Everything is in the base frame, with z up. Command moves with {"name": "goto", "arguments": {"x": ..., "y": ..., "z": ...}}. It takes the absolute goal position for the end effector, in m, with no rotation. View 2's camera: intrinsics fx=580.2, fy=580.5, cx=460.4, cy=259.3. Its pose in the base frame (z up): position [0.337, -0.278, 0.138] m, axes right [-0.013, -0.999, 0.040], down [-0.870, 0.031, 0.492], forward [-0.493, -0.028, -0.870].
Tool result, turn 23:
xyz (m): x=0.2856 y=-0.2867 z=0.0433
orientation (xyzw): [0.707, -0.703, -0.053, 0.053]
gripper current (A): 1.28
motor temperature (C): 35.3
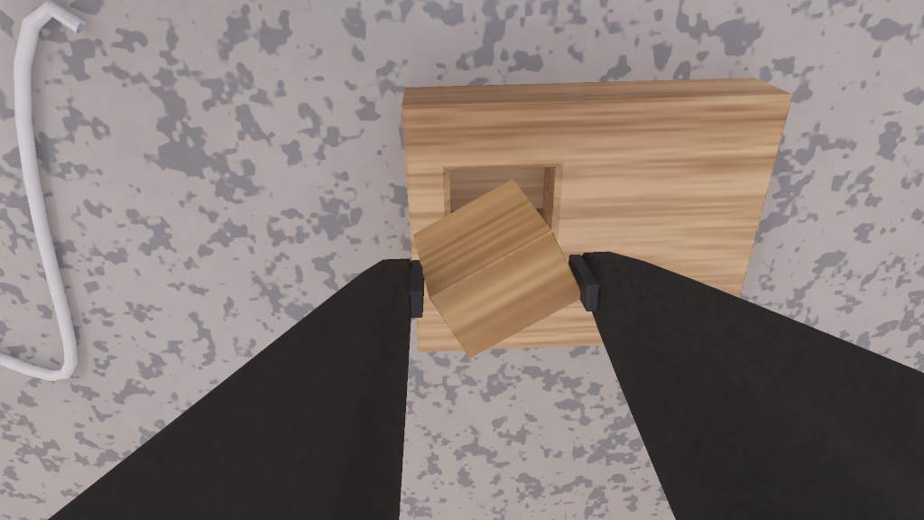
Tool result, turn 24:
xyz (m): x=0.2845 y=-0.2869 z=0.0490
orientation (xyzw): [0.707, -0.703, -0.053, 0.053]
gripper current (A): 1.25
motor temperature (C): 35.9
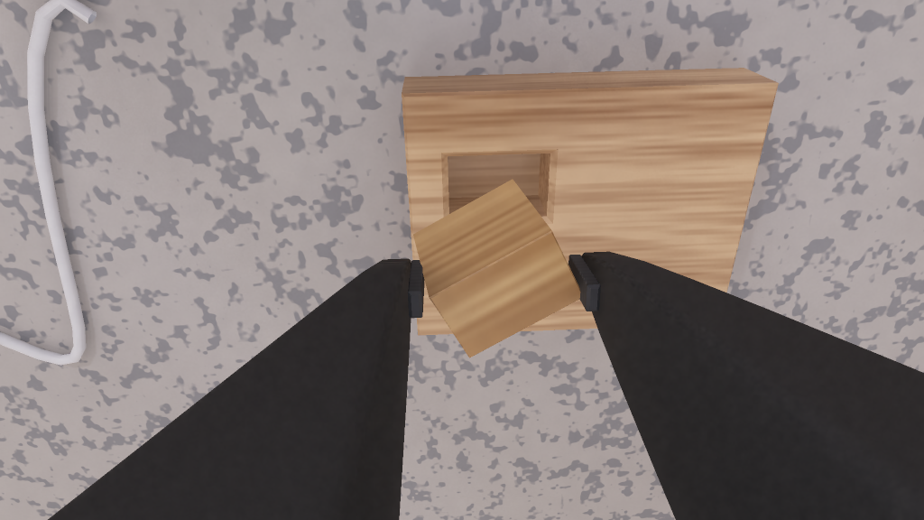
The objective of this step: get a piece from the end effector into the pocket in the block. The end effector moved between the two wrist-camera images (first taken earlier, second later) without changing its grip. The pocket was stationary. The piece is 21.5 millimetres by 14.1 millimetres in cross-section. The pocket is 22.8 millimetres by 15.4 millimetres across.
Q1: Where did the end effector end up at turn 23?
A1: x=0.2856 y=-0.2867 z=0.0433
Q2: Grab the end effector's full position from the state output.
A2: x=0.2845 y=-0.2869 z=0.0490
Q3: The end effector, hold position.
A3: {"name": "goto", "arguments": {"x": 0.2845, "y": -0.2869, "z": 0.0490}}
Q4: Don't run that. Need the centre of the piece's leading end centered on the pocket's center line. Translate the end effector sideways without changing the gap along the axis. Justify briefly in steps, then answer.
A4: Now at x=0.2845 y=-0.2869 z=0.0490
Move by x=0.0007 y=-0.0060 z=0.0000
x: 0.2845 + 0.0007 = 0.2852
y: -0.2869 - 0.0060 = -0.2929
z: 0.0490 + 0.0000 = 0.0490
=> {"name": "goto", "arguments": {"x": 0.2852, "y": -0.2929, "z": 0.0490}}
